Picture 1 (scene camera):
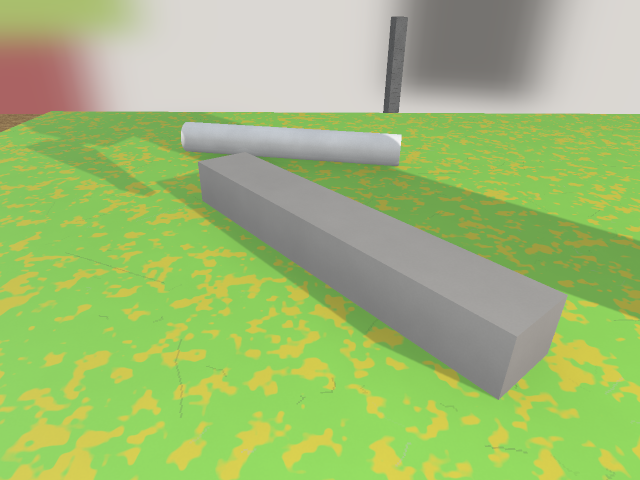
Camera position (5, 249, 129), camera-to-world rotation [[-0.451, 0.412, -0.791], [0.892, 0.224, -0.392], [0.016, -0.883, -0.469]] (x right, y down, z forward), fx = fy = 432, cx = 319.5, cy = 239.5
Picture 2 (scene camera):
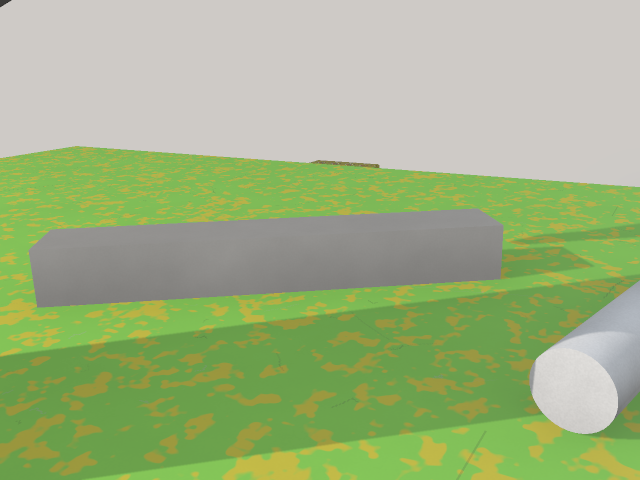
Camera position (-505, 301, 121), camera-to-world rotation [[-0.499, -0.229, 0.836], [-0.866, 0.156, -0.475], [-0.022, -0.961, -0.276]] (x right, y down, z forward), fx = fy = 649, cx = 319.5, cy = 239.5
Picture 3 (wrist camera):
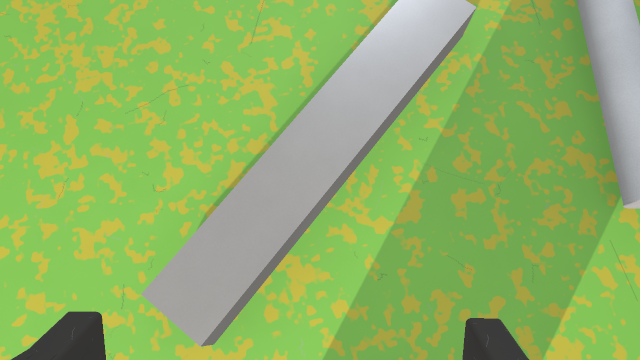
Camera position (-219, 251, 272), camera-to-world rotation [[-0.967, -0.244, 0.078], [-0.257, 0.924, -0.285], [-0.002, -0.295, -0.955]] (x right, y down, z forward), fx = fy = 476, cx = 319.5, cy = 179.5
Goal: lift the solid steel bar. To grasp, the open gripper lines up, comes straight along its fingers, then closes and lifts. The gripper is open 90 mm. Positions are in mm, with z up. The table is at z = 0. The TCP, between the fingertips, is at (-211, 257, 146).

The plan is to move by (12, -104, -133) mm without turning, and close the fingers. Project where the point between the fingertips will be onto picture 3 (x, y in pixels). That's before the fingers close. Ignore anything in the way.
(330, 146)

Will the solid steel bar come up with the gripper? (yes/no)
no

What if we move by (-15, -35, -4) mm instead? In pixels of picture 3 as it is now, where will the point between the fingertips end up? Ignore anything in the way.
(370, 227)

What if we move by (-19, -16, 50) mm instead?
(407, 277)

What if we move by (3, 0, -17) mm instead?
(278, 337)
